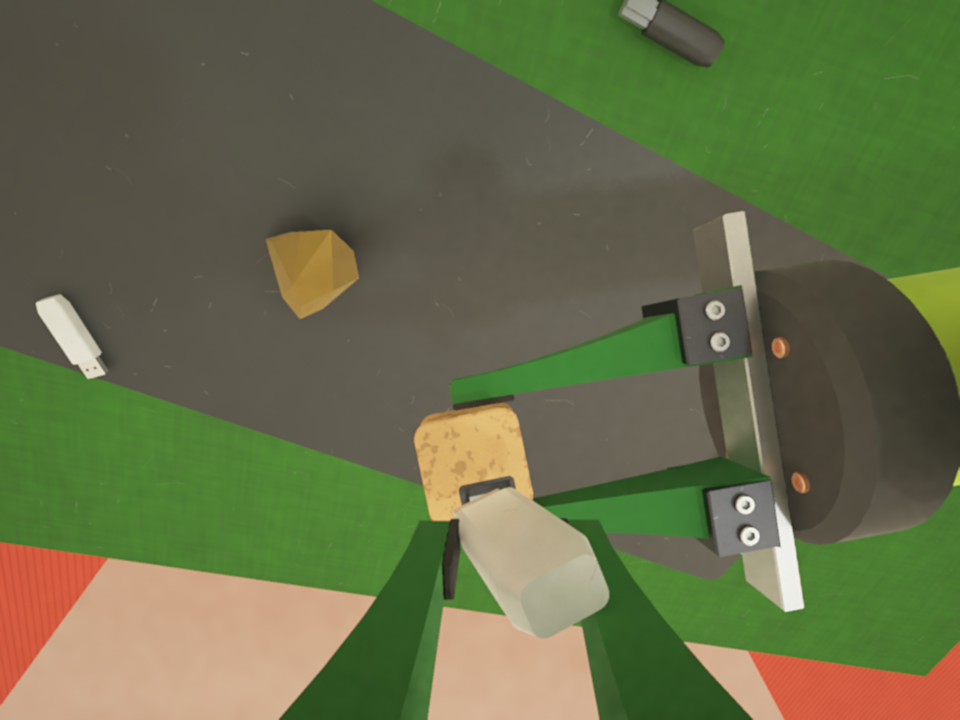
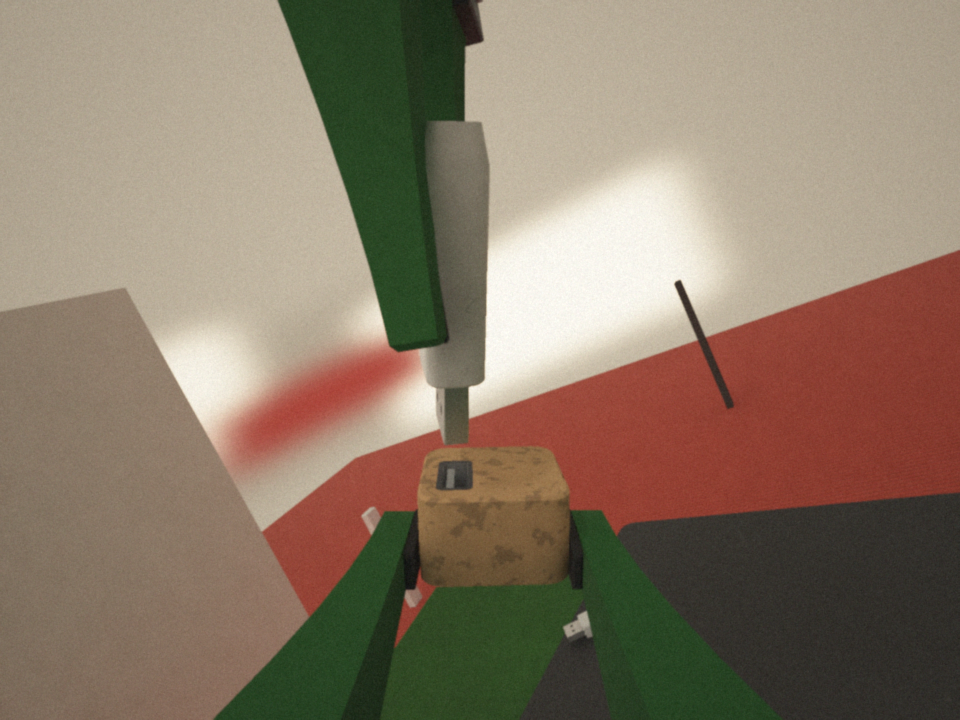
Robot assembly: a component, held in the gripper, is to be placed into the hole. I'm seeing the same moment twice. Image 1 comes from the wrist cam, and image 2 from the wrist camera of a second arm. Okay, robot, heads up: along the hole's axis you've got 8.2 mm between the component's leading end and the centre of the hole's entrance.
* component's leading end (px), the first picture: [478, 507]
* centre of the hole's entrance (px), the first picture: [488, 493]
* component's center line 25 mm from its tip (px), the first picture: [508, 537]
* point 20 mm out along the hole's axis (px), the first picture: [491, 519]
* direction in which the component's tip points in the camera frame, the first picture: [-0.22, 0.04, 0.98]
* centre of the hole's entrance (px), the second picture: [455, 474]
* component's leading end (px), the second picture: [451, 428]
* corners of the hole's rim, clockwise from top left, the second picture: [443, 462], [467, 462], [467, 487], [440, 488]
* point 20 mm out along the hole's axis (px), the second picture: [452, 370]
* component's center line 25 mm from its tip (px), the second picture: [450, 301]
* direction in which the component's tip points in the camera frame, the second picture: [-0.01, 0.92, 0.38]
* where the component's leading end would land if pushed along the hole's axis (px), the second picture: [452, 469]
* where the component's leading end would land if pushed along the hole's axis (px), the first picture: [478, 497]
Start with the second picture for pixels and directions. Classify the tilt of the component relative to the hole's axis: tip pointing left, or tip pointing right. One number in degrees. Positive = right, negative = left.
-1
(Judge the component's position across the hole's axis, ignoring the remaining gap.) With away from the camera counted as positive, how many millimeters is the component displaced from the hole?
2.7 mm
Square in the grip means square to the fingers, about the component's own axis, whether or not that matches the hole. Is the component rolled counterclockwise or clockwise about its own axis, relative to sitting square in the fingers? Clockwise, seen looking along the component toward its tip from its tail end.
counterclockwise
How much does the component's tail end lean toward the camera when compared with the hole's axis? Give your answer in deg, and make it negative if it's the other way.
13
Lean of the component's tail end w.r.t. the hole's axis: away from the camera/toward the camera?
toward
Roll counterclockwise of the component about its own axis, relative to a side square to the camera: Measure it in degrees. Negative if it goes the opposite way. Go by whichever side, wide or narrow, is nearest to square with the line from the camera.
9
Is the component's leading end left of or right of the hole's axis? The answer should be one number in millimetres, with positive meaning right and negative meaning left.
-0.4
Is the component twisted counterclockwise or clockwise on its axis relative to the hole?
counterclockwise
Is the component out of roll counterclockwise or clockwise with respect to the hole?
counterclockwise
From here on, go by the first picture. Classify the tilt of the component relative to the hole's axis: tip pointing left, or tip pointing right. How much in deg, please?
12° left
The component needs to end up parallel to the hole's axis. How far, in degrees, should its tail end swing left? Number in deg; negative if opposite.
12
